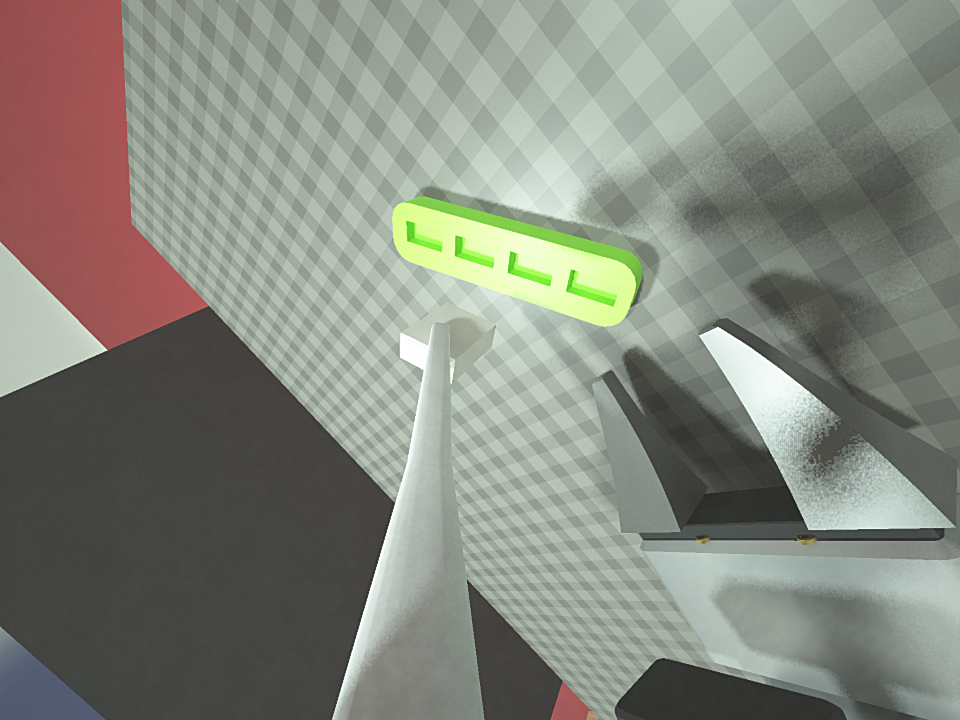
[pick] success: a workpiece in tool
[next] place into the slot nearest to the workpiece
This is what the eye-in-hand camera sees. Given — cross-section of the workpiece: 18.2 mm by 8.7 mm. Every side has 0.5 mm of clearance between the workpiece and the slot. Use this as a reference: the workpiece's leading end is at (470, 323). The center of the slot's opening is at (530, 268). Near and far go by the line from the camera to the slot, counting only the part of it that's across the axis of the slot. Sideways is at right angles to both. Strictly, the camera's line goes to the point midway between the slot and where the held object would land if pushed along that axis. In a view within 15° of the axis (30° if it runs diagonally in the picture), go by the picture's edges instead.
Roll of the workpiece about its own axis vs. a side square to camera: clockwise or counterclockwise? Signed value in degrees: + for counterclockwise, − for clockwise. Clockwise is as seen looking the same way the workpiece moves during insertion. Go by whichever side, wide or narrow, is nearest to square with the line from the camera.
35
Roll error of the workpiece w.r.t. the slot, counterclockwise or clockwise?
Clockwise
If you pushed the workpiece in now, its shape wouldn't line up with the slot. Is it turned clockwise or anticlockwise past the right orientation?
It's turned clockwise past it.
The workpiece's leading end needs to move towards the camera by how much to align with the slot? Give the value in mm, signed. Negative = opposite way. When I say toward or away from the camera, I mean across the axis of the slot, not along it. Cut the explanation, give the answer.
2.4
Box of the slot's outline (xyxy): [507, 250, 554, 286]
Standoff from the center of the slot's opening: 44.4 mm
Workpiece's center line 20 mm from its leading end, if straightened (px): (435, 355)
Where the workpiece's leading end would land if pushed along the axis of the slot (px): (526, 273)
